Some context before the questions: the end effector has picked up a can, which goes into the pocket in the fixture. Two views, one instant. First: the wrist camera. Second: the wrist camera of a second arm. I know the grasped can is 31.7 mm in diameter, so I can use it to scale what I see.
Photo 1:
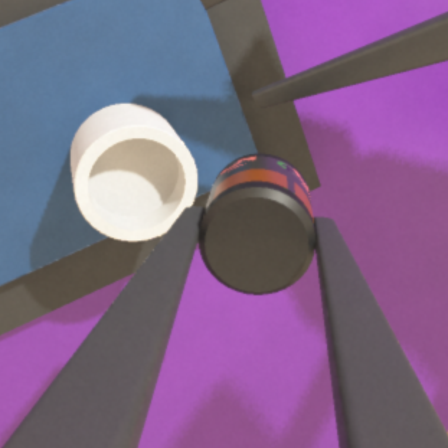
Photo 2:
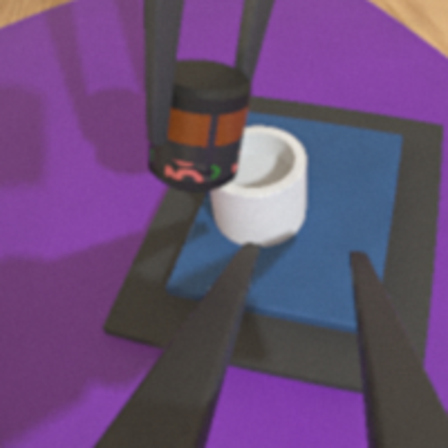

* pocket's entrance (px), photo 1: [137, 185]
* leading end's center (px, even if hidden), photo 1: [260, 199]
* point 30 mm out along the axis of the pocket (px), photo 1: [151, 218]
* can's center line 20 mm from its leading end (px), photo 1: [258, 222]
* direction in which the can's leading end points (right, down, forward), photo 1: [0.05, -0.32, 0.95]
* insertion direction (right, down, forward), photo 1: [-0.28, -0.33, 0.90]
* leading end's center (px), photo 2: [192, 170]
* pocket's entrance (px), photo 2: [255, 159]
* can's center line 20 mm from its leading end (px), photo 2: [198, 118]
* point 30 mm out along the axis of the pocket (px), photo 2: [251, 102]
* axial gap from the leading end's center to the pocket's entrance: 24.4 mm
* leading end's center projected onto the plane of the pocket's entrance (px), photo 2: [201, 215]
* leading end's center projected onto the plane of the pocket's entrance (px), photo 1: [239, 175]
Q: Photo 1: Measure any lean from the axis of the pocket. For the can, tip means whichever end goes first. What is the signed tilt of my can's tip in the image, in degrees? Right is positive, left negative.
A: 20°
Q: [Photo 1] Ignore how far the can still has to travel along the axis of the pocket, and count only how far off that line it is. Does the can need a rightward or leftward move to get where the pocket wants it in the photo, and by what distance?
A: Leftward, 35.9 mm
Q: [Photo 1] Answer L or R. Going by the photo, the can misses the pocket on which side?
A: R
